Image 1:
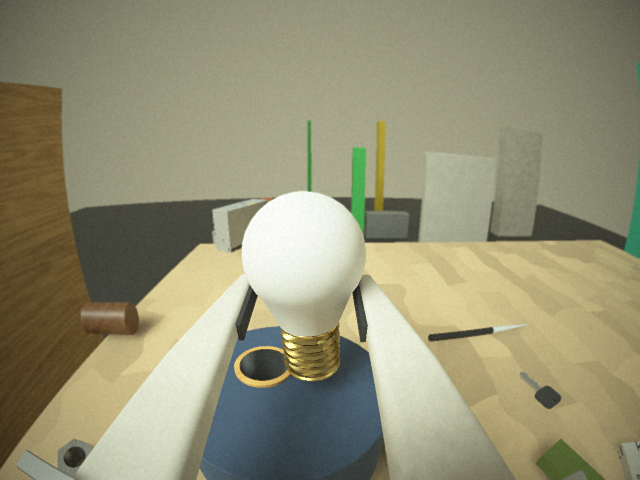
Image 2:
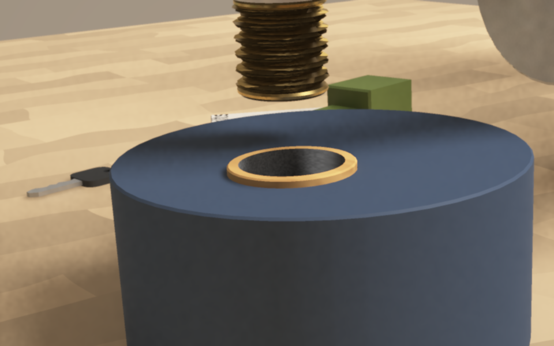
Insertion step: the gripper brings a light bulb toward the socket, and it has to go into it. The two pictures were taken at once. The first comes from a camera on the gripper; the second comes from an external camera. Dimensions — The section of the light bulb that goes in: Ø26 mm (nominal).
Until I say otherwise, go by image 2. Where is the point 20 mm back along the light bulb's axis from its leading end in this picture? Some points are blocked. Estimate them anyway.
x=280, y=18

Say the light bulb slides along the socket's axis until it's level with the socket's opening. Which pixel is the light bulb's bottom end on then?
x=285, y=134

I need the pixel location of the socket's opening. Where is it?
x=291, y=161

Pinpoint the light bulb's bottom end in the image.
x=282, y=91

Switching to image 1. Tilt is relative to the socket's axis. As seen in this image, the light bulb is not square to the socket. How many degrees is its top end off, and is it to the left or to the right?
3 degrees, to the left

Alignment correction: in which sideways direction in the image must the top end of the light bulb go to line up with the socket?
Right

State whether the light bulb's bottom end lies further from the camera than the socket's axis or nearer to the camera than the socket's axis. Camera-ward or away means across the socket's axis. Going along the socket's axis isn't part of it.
Nearer

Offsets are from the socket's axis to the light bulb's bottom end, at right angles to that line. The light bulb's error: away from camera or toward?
Toward the camera.

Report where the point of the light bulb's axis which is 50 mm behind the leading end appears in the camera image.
x=304, y=266

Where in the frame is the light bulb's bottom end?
x=312, y=364

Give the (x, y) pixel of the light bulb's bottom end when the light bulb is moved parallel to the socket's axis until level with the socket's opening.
x=313, y=382

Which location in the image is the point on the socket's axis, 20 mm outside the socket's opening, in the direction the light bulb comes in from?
x=260, y=334

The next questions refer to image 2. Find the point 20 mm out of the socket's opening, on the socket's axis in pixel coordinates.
x=287, y=82

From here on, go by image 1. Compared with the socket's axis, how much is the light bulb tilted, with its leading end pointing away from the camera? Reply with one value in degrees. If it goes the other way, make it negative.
-1

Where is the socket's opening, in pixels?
x=263, y=363

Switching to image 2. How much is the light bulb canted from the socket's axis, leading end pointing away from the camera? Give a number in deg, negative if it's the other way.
3

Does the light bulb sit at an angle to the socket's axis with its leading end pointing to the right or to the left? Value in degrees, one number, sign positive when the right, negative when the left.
-1

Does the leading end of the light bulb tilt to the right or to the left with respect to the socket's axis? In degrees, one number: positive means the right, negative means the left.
-1
